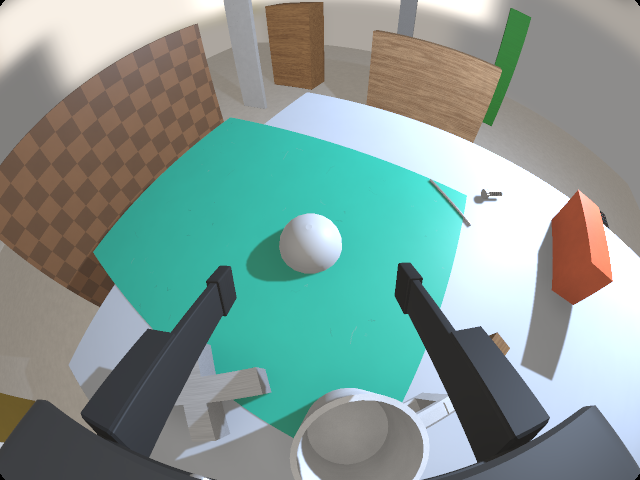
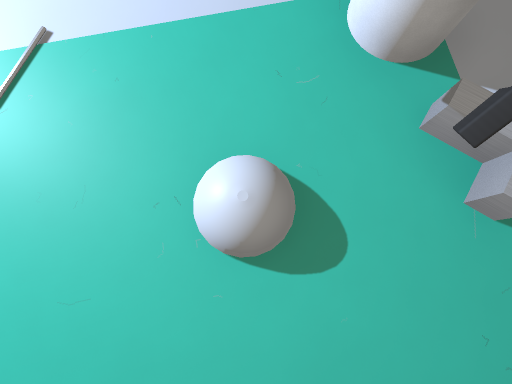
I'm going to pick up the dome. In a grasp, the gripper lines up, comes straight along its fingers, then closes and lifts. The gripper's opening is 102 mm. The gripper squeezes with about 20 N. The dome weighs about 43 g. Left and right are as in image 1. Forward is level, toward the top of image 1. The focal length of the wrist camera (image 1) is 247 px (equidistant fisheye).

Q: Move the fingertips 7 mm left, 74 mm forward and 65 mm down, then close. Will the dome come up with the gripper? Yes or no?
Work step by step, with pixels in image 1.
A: Open fingertips: [259, 238] and [361, 236]
Their height above the table: 15 mm
Way in: clear.
The fingers overlap it by 22 mm from their tips.
Width at the pads: 60 mm
Once gripped, the pads press on it about 25° from head-on.
Weight: about 43 g
Center of mass: [310, 238]
The pads can hold that.
Answer: Yes

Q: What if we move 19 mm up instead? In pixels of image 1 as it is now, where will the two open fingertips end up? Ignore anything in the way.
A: [224, 270] and [404, 267]

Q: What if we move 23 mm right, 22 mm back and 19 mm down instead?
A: [272, 324] and [424, 318]

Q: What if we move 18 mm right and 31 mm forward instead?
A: [265, 241] and [413, 238]

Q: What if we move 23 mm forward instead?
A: [239, 250] and [391, 247]

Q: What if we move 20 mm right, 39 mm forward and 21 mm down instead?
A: [274, 246] and [405, 243]

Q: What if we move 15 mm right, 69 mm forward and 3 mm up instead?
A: [268, 195] and [401, 194]

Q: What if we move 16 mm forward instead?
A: [238, 259] and [392, 256]

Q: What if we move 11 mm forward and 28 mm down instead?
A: [248, 283] and [384, 280]
